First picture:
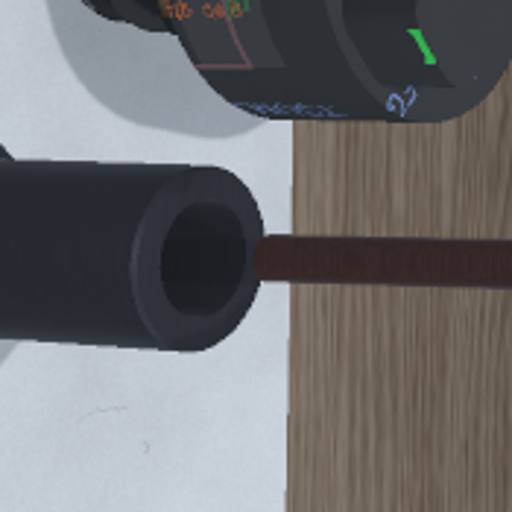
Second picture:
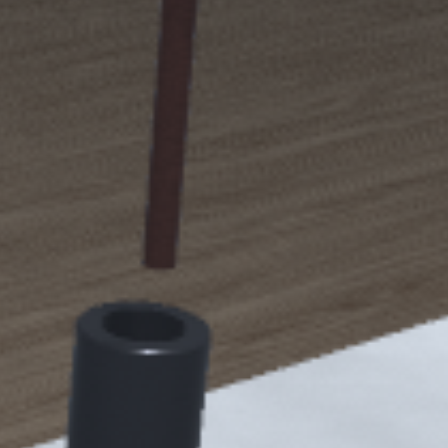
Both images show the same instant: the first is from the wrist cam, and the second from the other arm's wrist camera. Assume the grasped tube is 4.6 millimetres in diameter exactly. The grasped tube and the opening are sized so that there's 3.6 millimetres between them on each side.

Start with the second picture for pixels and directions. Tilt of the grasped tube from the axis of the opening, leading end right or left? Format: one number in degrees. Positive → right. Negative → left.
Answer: 1

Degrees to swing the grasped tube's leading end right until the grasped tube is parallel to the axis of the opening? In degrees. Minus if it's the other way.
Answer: -1

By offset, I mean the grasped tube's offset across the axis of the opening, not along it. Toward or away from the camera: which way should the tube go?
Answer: Away from the camera
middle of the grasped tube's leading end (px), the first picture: [269, 258]
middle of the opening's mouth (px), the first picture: [204, 258]
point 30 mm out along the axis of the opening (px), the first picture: [461, 271]
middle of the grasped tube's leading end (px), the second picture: [159, 264]
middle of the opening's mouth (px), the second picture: [143, 325]
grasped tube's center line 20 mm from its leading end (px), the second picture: [170, 120]
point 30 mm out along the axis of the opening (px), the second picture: [163, 114]
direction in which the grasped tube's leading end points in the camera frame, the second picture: [0.00, 0.91, 0.42]
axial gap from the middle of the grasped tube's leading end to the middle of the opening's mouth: 9.9 mm
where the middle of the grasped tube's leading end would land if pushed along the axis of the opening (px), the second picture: [152, 332]
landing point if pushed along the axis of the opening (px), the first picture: [186, 254]

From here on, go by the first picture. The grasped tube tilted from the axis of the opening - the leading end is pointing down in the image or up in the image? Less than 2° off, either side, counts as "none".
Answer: none

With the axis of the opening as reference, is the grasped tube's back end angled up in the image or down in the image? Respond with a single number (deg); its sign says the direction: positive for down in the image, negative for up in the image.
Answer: -1
